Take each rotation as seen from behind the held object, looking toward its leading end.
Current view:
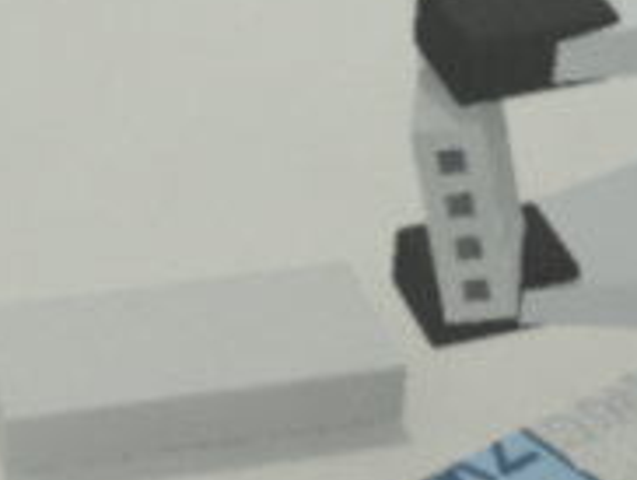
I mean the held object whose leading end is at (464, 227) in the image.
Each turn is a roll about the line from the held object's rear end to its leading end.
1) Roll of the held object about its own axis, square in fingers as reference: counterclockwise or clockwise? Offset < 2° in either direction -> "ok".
clockwise
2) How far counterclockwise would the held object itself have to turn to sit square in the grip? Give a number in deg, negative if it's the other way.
14
